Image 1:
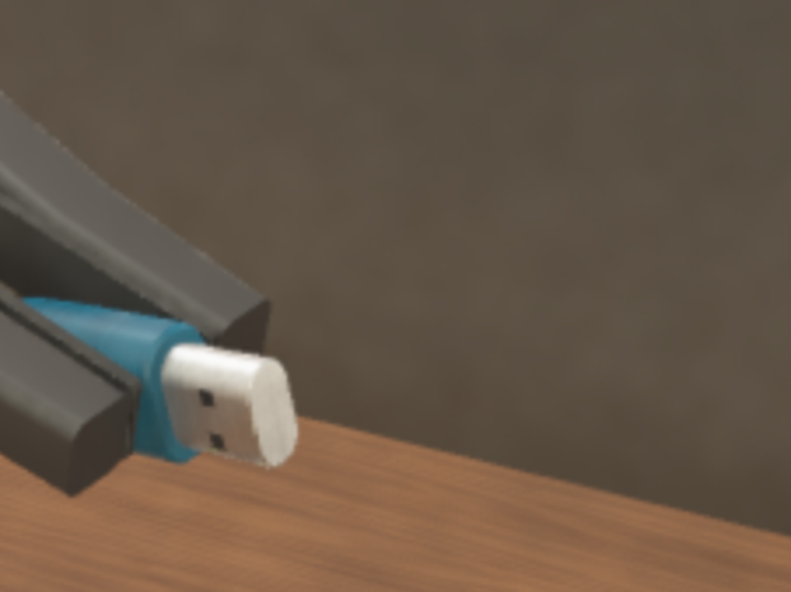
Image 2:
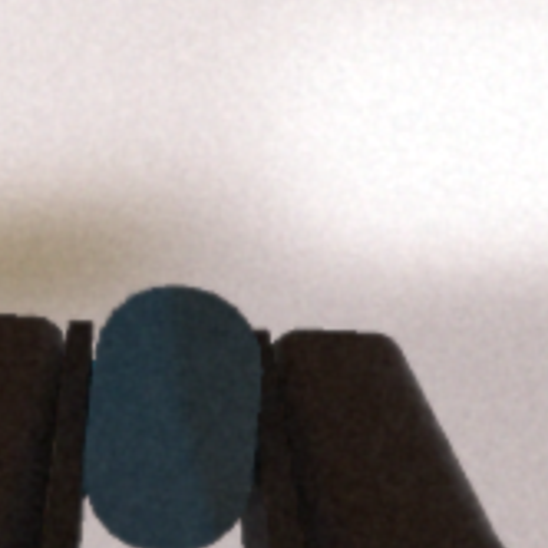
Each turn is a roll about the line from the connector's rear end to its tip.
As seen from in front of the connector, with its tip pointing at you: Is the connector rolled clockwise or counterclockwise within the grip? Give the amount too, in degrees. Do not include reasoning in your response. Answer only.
Counterclockwise, 3°
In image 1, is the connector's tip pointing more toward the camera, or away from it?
Toward
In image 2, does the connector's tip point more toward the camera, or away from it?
Away
